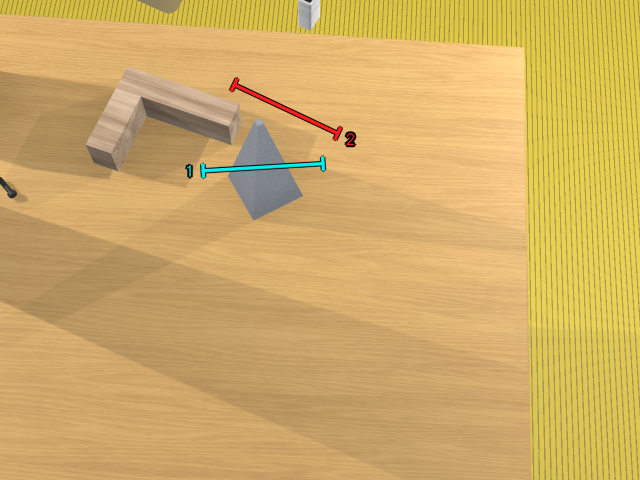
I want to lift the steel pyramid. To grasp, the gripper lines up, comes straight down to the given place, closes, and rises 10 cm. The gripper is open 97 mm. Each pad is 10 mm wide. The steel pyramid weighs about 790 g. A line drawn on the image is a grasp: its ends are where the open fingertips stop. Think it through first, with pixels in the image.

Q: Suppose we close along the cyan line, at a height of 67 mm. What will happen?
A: Open fingertips: [203, 170] and [322, 163]
Way in: clear.
The fingers overlap it by 14 mm from their tips.
They meet a corner or a slope.
That's too steep for friction to hold.
Answer: It slips out as the fingers close.
